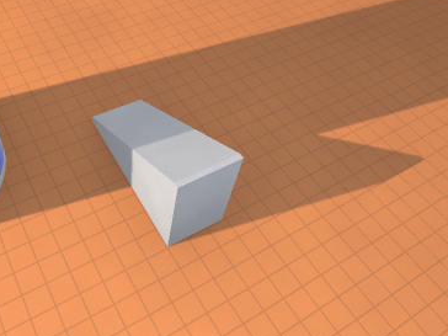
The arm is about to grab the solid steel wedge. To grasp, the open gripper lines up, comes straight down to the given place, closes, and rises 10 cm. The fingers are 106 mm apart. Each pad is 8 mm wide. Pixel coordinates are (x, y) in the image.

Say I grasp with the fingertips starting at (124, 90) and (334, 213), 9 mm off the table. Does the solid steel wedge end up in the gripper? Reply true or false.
false
